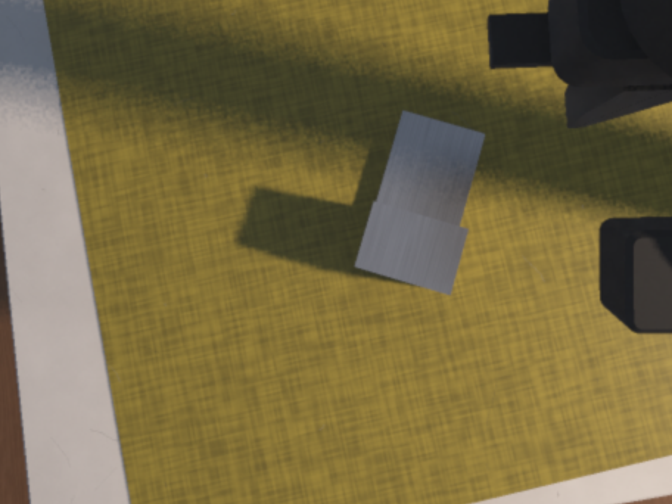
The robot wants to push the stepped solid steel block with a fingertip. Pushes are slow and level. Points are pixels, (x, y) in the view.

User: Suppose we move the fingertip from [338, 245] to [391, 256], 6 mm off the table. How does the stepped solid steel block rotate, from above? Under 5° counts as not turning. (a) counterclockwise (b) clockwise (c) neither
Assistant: a

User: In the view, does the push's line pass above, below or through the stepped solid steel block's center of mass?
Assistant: Below it

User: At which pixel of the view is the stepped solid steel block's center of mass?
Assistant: [414, 228]
